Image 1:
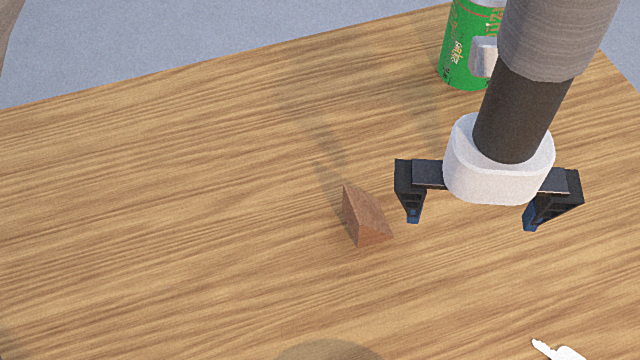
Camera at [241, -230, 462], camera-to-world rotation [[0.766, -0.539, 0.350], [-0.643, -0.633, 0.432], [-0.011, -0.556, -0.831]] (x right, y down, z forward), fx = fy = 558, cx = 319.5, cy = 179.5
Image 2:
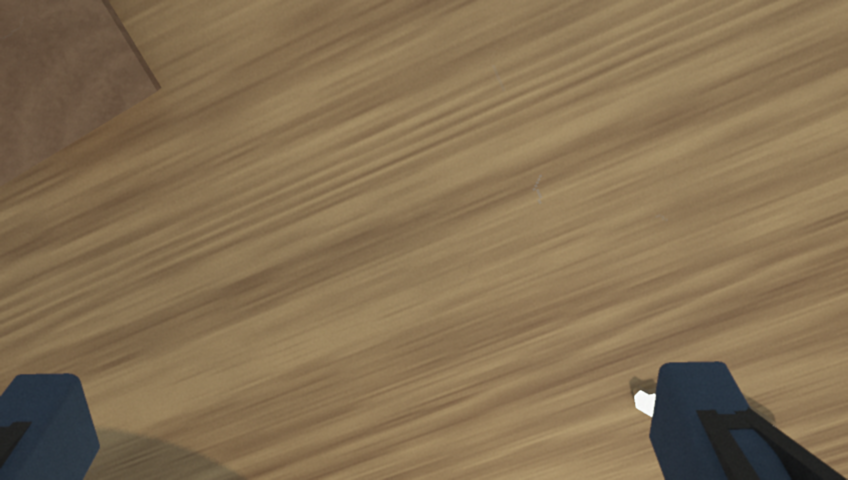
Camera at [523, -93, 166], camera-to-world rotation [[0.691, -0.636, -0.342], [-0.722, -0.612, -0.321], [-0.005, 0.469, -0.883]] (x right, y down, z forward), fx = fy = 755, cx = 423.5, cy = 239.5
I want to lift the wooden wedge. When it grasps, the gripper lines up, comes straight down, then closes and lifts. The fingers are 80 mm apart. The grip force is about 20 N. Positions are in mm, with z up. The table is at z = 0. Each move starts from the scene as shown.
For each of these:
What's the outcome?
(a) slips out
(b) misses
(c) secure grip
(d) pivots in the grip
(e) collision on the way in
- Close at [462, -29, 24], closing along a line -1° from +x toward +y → a
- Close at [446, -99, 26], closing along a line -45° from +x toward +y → e
